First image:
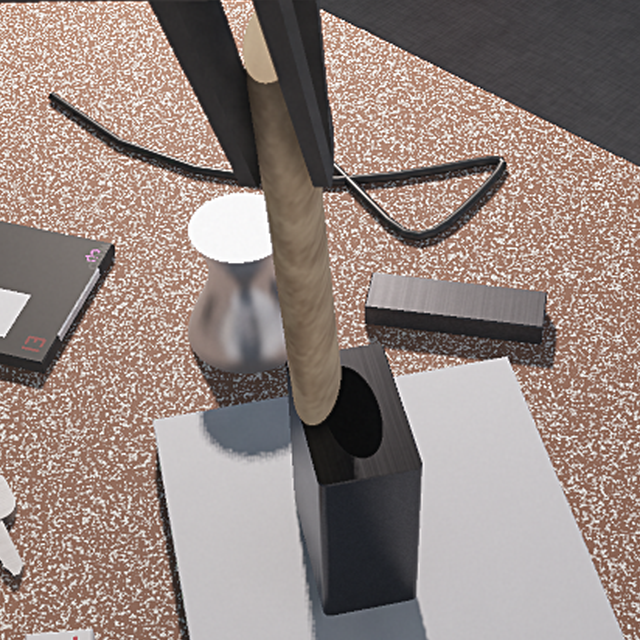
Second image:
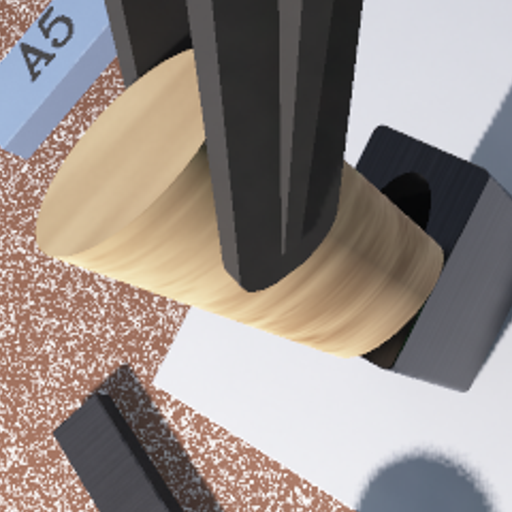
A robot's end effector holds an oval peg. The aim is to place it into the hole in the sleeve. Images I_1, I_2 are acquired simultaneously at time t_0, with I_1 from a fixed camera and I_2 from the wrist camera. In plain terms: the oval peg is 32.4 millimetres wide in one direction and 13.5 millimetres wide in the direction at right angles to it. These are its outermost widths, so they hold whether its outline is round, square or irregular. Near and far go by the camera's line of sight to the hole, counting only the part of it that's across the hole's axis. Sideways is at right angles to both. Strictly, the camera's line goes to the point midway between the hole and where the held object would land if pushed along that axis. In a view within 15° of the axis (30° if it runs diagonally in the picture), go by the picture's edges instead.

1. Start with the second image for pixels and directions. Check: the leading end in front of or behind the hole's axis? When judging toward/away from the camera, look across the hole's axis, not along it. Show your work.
The second image: leading end at (385, 299), hole at (383, 244)
The first image: leading end at (317, 379), hole at (351, 410)
Let g be the gap along the axis, d the offset away from the second image's camera, and s the offset downward in the second image
s ≈ 10.3 mm
In the second image it looks -6.6 mm out along the axis: 0.37 g + 0.93 d - 0.05 s = -6.6
In the first image it looks 9.0 mm out along the axis: 0.65 g + 0.15 d + 0.75 s = 9.0
Solving: g = 3.8 mm, d = -8.1 mm
Final answer: in front
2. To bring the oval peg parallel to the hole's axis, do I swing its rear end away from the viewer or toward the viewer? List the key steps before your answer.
If it were straight, the oval peg would be seen about 20° from end-on
It's seen about 17° from end-on
Its rear end leans 20 - 17 = 3° toward the viewer, so its leading end points away from the viewer
Final answer: away
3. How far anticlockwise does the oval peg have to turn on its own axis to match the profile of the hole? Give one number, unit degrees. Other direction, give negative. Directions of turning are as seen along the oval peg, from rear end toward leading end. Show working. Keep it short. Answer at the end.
Across its leading end, its midline runs from (334, 352) to (437, 246)
Matched to the hole, that would run from (351, 365) to (420, 234)
So it's rolled about 17° clockwise
Final answer: 17
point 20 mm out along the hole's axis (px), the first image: (351, 363)
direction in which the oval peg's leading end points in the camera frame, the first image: [0.08, 0.66, 0.75]
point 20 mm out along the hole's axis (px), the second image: (352, 225)
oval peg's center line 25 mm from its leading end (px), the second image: (353, 281)
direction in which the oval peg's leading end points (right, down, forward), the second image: [0.35, 0.21, 0.91]
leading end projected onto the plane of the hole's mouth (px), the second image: (391, 302)
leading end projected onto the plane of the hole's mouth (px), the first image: (317, 388)
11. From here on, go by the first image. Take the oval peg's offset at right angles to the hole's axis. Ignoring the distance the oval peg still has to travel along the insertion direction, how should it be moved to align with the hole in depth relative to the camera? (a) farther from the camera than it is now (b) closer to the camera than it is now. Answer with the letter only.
b
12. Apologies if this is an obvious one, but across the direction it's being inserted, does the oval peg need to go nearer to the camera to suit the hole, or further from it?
nearer
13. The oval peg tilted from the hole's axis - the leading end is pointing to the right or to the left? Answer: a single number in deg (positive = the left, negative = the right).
-3
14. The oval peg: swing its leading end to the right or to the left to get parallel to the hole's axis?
left
